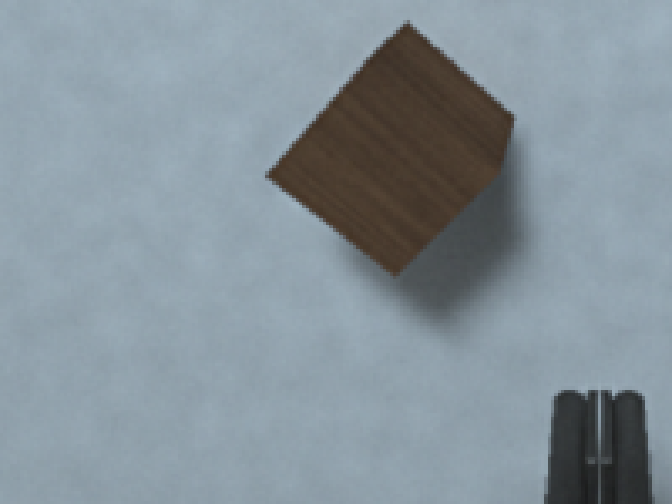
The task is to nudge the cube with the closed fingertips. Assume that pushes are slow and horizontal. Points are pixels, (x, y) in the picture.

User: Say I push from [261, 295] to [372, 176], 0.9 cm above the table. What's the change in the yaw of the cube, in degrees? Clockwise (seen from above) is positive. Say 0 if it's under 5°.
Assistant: 0
